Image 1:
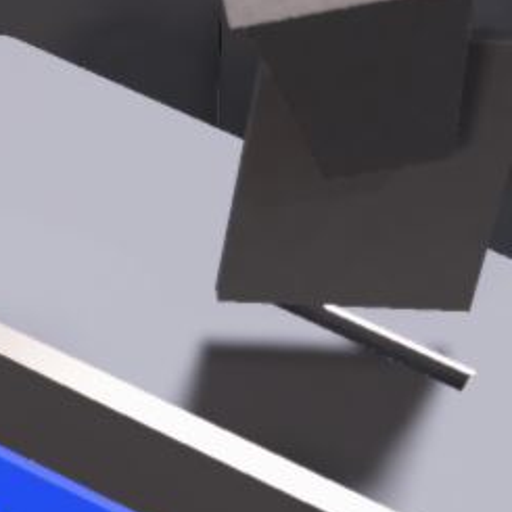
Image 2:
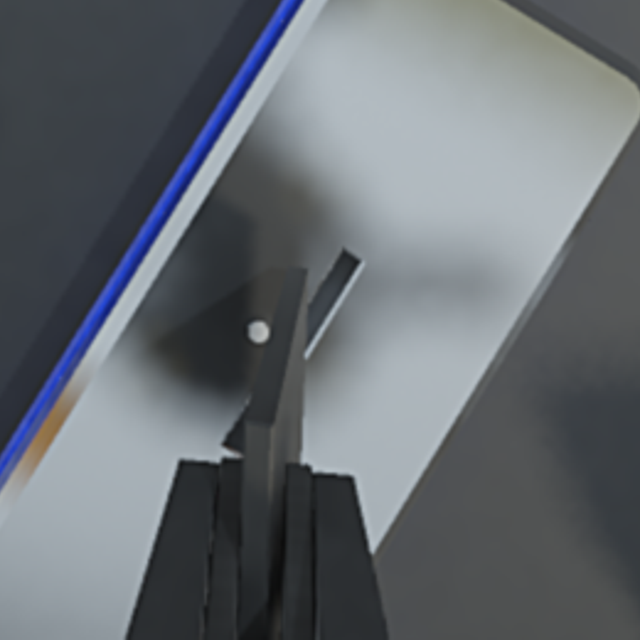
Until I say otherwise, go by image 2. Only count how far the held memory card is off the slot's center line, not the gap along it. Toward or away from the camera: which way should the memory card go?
Toward the camera

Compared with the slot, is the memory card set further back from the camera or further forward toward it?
Further back

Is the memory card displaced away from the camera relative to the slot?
Yes

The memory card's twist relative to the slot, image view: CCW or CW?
CCW

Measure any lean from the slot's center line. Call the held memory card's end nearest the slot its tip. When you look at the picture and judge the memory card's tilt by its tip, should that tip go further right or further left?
The tip should go further left.

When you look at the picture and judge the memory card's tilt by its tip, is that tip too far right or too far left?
The tip is too far right.

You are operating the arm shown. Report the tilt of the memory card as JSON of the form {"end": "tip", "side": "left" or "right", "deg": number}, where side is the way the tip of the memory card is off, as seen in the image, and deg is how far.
{"end": "tip", "side": "right", "deg": 8}
